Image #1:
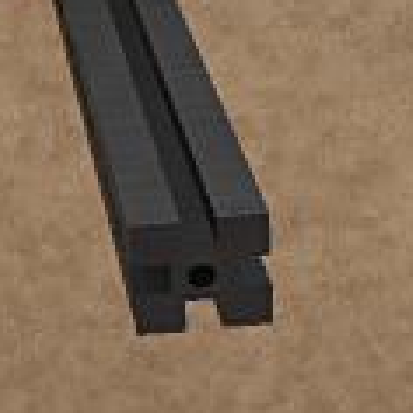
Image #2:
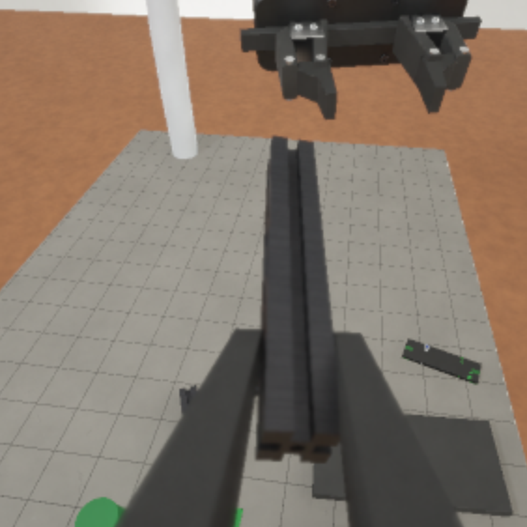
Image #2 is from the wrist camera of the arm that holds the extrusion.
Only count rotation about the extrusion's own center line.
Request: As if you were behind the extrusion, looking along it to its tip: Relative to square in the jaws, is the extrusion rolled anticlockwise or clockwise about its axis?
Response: Clockwise
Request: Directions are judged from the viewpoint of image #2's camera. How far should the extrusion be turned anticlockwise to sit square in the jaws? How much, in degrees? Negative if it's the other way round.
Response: 10
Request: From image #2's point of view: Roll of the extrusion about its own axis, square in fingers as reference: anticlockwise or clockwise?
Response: Clockwise
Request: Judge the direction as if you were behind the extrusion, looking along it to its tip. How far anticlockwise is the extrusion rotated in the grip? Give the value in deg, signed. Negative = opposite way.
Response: -10
